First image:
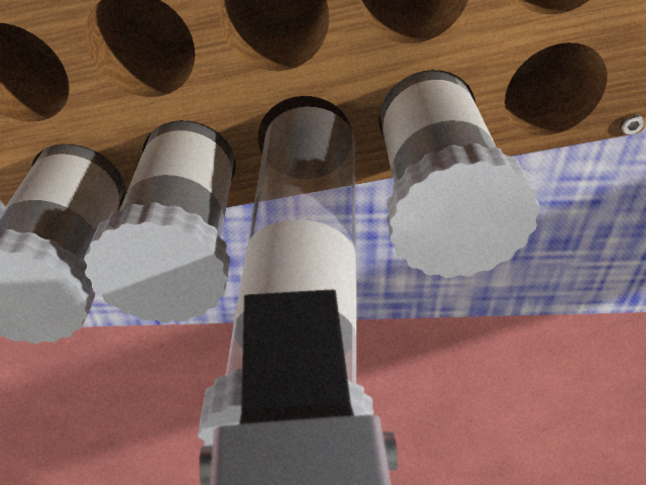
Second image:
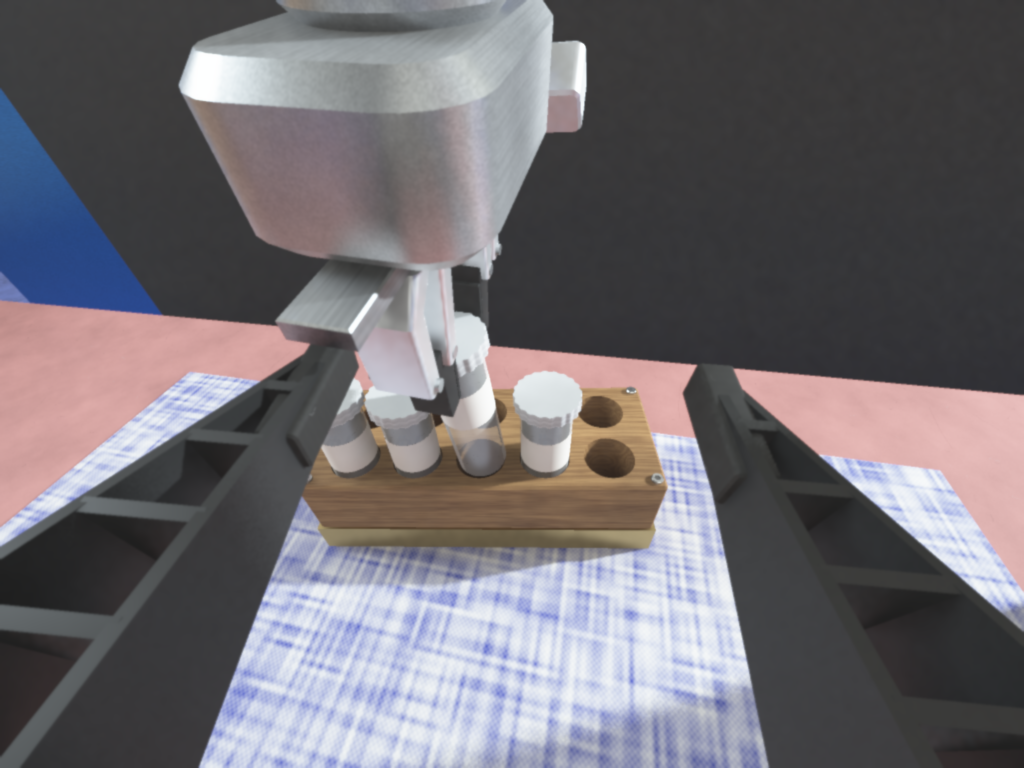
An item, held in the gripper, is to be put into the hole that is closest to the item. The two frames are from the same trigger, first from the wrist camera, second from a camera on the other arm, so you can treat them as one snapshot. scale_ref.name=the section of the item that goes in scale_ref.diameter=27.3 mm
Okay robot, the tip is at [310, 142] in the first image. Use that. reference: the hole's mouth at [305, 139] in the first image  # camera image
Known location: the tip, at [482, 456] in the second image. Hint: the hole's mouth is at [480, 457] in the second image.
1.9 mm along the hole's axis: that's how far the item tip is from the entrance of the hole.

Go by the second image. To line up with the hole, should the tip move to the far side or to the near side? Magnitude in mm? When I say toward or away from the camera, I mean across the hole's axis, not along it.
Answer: far side, 0.5 mm
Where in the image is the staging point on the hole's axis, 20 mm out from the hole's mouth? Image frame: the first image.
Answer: [305, 176]
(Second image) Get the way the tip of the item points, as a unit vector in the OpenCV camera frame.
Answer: [0.12, 0.65, 0.75]
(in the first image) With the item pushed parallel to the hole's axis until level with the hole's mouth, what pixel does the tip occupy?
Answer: [310, 139]
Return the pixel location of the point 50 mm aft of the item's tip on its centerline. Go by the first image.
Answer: [299, 272]
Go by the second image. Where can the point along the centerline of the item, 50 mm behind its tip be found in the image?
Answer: [465, 401]
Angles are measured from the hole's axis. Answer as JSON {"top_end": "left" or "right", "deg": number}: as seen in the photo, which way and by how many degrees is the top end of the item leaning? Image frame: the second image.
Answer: {"top_end": "left", "deg": 6}
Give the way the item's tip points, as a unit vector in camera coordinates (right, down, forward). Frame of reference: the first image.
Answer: [0.04, -0.75, 0.67]
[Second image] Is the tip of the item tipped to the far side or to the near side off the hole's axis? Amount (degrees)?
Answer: far side, 6°
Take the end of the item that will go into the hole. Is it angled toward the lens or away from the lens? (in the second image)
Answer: Away from the lens
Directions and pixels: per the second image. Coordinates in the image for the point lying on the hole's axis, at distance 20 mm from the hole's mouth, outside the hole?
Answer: [477, 435]
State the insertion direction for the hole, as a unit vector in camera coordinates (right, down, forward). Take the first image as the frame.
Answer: [-0.02, -0.65, 0.76]
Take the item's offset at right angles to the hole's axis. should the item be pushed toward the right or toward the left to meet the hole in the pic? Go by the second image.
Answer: toward the left
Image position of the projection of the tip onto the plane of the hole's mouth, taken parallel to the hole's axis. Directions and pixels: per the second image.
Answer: [483, 458]
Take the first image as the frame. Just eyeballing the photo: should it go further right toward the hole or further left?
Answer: It should go further left.
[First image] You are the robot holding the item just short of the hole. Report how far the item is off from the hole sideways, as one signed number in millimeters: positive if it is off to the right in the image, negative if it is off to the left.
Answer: +1.4 mm
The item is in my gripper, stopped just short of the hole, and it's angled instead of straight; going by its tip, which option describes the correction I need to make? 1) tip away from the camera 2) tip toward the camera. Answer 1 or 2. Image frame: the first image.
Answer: 1
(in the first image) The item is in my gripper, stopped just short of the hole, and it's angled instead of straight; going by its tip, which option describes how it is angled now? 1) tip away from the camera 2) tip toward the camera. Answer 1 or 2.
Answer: 2
